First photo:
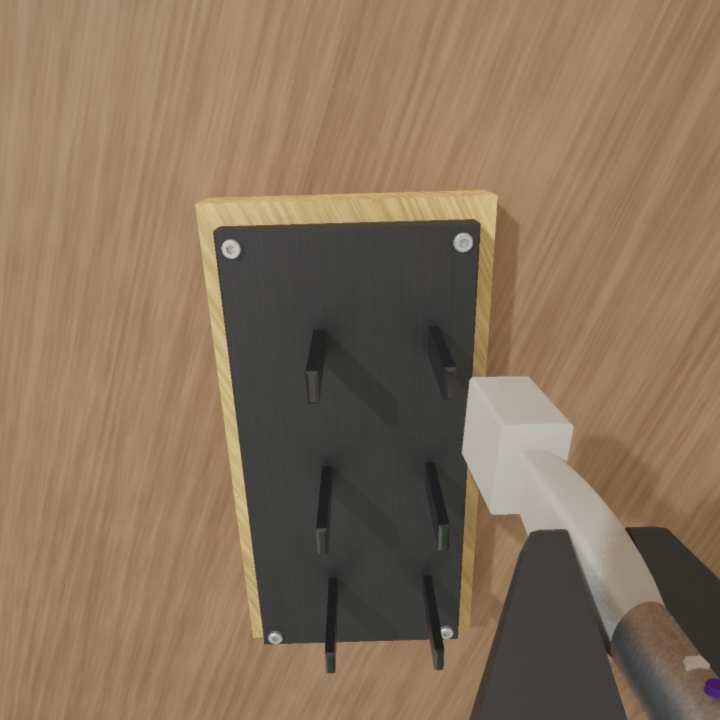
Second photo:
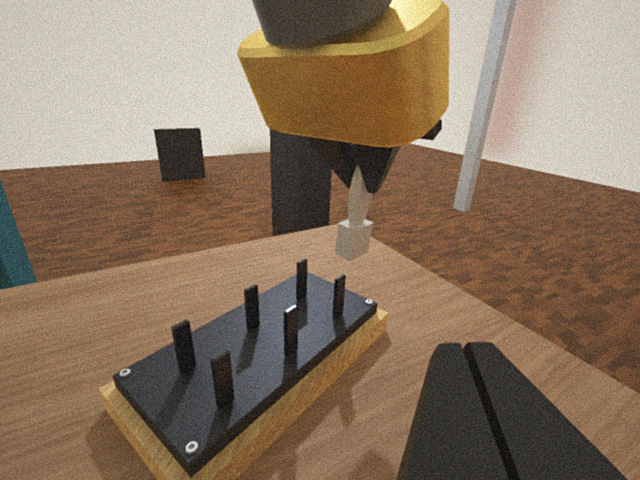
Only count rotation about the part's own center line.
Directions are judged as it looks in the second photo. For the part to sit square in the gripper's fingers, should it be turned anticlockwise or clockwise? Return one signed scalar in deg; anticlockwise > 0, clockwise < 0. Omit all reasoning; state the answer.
2.9

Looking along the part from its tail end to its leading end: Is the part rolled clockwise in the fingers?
yes
